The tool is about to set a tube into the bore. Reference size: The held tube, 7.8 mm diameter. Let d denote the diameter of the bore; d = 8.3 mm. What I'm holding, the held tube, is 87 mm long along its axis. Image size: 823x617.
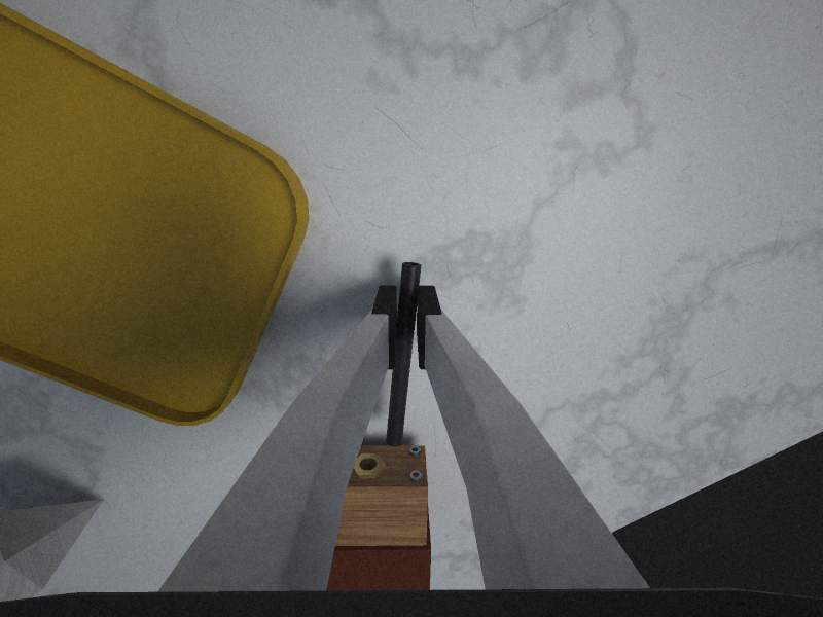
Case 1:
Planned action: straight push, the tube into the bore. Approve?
No. Tilt the tube's tail end 5 degrees left, pivoting on its tip. Shift the tube 13 mm left and 1 mm to the near side. Then slide it straight in.

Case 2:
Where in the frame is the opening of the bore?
[368, 464]

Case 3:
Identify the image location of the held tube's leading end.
[394, 441]

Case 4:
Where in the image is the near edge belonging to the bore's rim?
[368, 470]

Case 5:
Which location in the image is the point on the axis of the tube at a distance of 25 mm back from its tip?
[398, 396]

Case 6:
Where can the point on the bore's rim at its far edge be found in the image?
[368, 457]

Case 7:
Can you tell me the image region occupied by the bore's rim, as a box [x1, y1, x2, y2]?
[359, 457, 376, 470]

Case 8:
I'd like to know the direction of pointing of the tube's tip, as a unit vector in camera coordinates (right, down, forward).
[-0.10, 0.94, 0.32]

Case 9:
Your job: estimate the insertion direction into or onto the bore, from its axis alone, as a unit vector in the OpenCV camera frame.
[-0.01, 0.95, 0.32]

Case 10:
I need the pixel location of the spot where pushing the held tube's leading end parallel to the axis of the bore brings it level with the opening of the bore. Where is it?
[394, 460]
